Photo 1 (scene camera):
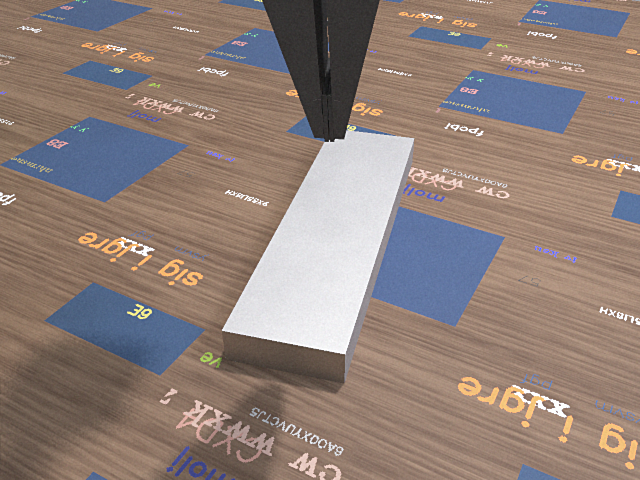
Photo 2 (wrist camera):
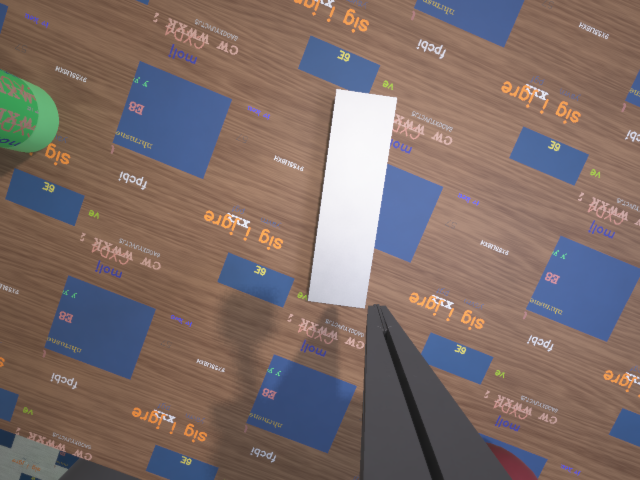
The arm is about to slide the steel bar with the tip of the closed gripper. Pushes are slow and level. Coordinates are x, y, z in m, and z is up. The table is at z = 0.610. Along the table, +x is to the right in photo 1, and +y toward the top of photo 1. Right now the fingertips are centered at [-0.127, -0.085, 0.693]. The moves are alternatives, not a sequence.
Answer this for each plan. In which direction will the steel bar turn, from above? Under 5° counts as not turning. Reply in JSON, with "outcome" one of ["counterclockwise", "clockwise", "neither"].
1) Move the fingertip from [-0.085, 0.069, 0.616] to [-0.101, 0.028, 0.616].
{"outcome": "neither"}
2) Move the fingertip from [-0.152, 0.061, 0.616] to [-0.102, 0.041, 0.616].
{"outcome": "clockwise"}
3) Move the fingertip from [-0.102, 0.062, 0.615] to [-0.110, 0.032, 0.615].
{"outcome": "neither"}
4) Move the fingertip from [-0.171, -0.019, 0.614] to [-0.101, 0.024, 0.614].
{"outcome": "clockwise"}
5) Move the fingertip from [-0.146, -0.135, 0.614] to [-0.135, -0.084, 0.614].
{"outcome": "neither"}
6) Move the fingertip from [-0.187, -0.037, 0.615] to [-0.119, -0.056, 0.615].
{"outcome": "counterclockwise"}
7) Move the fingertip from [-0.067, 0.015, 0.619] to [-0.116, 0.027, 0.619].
{"outcome": "counterclockwise"}
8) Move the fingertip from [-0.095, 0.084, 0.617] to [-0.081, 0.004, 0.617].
{"outcome": "clockwise"}
